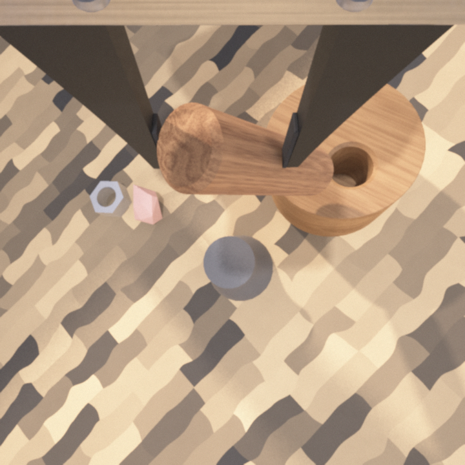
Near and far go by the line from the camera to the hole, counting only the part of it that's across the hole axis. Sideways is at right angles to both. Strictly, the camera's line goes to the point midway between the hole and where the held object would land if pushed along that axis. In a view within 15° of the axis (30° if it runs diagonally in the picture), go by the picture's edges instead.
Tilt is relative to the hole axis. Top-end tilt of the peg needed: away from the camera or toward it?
The top end needs tilting 23° away from the camera.
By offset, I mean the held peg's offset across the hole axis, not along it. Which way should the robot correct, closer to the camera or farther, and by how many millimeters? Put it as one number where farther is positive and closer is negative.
+18 mm
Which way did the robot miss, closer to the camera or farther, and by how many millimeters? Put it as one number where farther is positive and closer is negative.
-18 mm
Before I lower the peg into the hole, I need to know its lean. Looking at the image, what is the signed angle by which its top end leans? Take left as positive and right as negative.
18°
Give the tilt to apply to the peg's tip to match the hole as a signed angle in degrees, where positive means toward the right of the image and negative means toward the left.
-18°
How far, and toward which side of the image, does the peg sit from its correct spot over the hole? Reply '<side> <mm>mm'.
left 18mm
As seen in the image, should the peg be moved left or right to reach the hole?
Right
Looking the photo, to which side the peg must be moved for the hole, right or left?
Right
